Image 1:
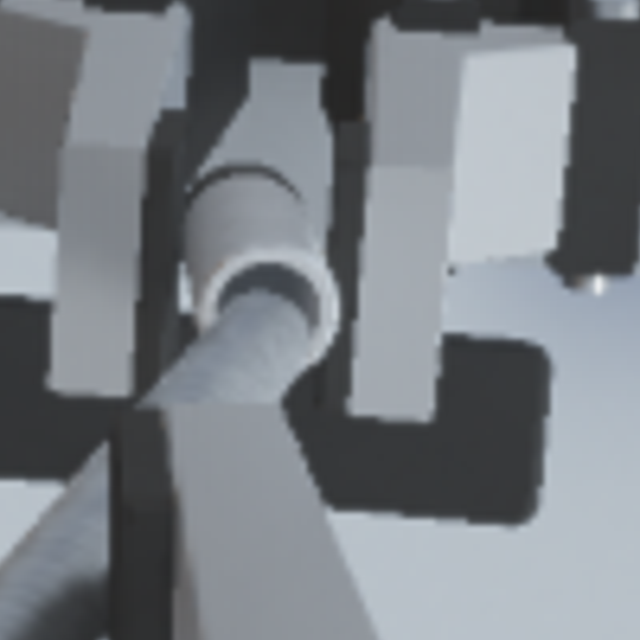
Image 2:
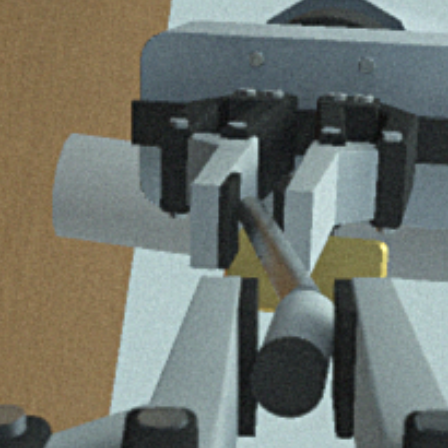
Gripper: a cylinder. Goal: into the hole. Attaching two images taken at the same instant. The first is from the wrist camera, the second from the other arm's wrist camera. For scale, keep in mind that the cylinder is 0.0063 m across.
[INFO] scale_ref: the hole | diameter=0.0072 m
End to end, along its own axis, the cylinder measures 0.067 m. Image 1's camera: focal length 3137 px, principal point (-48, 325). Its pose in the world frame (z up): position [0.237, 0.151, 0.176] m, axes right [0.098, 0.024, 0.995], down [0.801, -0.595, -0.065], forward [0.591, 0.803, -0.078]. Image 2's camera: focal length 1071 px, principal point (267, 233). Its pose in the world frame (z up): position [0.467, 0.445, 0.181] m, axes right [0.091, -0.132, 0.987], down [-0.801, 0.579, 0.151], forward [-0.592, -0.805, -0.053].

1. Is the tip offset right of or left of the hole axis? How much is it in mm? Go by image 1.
left, 0.8 mm
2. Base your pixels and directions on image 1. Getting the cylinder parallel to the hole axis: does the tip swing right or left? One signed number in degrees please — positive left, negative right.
15
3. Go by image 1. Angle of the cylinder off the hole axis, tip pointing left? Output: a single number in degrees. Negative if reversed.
-15
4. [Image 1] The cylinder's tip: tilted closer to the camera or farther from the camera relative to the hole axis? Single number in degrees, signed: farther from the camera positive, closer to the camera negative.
7
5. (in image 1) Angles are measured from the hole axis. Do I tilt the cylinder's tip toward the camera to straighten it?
Yes.
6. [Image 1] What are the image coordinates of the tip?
(262, 339)
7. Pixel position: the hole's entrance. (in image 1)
(267, 312)
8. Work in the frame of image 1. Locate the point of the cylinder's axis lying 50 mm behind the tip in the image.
(66, 583)
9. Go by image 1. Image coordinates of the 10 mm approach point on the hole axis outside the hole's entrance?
(280, 355)
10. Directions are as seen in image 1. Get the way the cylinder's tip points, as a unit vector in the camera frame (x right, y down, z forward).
[0.29, -0.24, 0.93]
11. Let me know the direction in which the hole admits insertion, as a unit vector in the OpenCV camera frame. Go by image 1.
[0.01, -0.28, 0.96]
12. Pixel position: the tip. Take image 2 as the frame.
(304, 304)
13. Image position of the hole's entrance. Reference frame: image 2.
(306, 320)
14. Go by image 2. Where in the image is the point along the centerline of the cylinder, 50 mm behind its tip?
(260, 228)
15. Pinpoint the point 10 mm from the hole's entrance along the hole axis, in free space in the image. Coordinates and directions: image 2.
(312, 298)
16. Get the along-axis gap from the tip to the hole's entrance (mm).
9.4 mm
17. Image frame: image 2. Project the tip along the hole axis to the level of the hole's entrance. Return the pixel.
(298, 325)
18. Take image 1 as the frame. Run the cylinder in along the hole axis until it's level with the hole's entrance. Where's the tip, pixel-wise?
(251, 299)
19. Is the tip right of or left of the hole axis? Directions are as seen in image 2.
left
